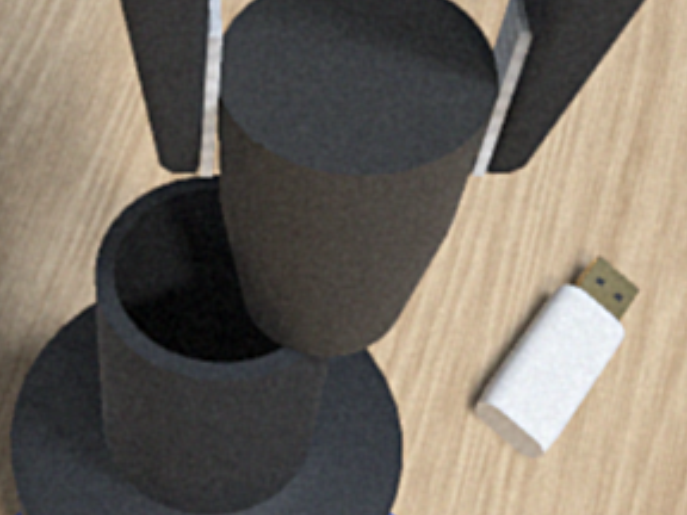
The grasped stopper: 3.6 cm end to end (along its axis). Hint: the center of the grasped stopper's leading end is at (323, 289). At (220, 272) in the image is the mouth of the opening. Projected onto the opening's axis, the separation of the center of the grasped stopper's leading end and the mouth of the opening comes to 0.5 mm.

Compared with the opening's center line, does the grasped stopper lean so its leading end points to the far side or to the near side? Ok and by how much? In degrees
near side, 1°
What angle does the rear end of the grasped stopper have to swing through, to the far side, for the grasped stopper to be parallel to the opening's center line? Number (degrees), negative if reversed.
-1
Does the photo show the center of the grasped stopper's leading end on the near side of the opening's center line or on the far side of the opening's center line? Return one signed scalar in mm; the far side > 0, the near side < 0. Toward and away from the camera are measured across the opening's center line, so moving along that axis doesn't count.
-0.8
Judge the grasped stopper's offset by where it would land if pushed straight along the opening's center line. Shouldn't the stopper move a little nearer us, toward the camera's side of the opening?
No
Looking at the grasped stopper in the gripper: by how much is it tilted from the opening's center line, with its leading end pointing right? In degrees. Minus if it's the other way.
2
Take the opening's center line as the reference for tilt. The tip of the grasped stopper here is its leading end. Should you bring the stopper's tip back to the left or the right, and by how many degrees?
The left, 2°
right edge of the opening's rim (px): (326, 286)
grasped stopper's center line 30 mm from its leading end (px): (349, 112)
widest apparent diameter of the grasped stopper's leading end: 161 px
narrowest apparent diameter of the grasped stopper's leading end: 129 px
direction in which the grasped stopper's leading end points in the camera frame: [0.03, 0.50, 0.87]
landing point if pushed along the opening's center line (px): (323, 291)
